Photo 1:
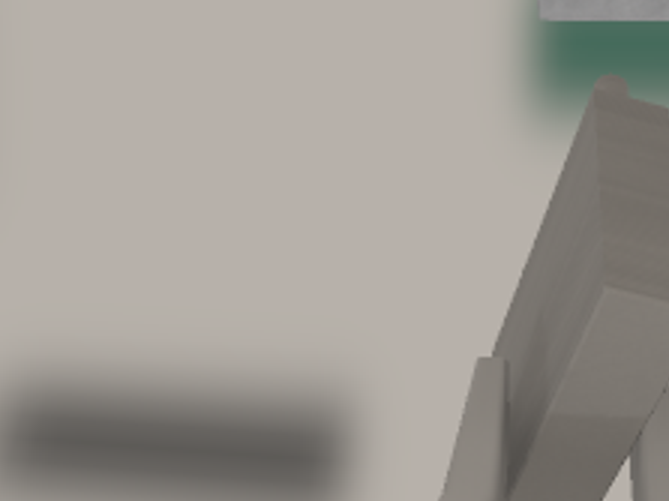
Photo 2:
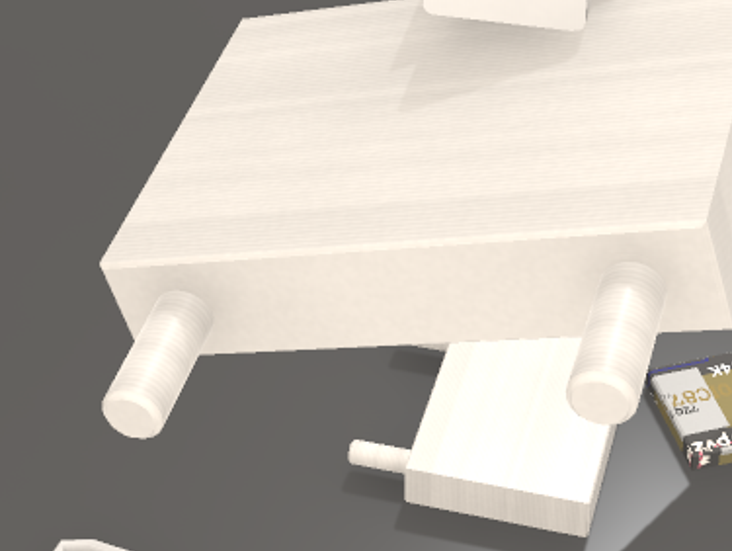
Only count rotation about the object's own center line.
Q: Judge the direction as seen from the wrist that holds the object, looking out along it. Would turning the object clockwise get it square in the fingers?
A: No
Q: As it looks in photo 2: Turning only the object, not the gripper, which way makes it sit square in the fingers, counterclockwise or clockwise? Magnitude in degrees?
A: Clockwise, 17°
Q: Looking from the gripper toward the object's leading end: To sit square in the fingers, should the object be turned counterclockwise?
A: Yes
